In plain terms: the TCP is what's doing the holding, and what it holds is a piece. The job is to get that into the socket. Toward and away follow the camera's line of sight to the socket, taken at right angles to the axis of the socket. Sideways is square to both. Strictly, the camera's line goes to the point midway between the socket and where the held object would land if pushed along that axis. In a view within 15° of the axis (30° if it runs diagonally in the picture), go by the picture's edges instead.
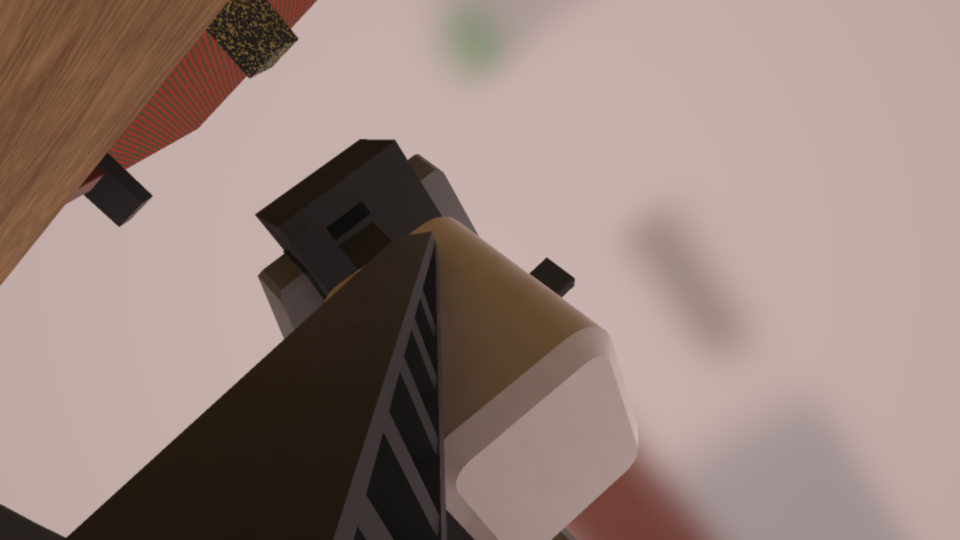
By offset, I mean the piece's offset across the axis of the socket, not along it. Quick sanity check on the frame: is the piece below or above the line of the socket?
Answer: Below

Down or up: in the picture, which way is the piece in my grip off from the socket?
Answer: down

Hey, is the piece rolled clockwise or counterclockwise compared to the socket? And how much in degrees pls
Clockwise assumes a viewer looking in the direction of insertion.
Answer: 0 degrees

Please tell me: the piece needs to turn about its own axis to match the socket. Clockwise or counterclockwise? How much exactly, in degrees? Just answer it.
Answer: 0 degrees

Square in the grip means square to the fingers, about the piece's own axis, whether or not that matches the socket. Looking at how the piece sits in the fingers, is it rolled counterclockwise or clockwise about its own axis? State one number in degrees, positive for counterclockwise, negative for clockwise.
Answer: 10

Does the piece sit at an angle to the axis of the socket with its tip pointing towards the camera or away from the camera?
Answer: towards

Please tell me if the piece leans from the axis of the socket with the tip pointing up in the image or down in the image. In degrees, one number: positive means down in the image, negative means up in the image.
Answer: -12

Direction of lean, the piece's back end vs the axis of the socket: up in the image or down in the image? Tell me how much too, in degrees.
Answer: down, 12 degrees
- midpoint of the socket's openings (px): [370, 250]
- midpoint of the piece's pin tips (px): [376, 264]
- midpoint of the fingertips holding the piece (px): [446, 331]
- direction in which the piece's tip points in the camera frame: [-0.52, -0.43, 0.74]
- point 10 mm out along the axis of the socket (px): [394, 261]
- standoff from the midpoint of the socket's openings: 4 mm
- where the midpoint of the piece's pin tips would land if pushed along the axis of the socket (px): [365, 259]
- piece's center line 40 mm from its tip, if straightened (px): [526, 339]
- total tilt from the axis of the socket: 14 degrees
